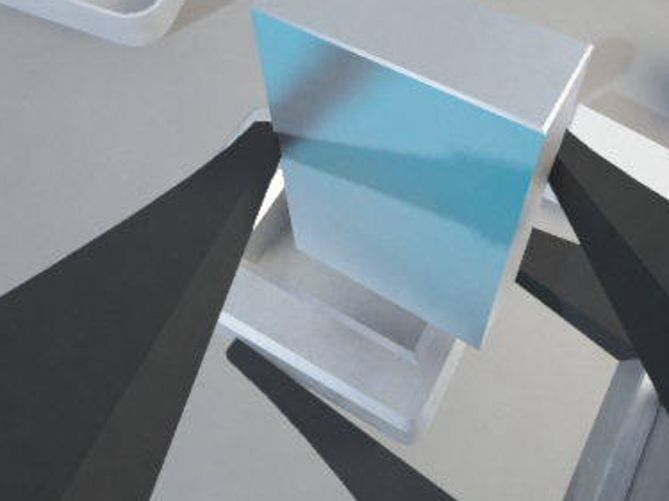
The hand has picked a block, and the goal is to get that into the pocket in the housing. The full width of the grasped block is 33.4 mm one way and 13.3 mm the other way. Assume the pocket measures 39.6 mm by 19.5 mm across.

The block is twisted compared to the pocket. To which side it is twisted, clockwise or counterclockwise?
Clockwise

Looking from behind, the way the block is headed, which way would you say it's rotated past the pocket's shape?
Clockwise.

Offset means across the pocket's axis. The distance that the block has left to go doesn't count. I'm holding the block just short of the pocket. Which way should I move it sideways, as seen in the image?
Left.

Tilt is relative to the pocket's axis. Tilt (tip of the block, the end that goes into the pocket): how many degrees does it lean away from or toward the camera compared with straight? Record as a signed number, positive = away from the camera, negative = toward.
-7°

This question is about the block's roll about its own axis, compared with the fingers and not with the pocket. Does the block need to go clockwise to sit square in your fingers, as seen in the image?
No

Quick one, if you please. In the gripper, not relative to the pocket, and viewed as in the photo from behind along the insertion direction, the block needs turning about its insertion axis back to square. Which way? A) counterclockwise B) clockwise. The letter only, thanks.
A

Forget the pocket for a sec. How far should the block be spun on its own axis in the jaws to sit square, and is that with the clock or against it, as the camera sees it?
30 degrees against the clock

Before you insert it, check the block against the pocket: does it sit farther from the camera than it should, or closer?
Closer
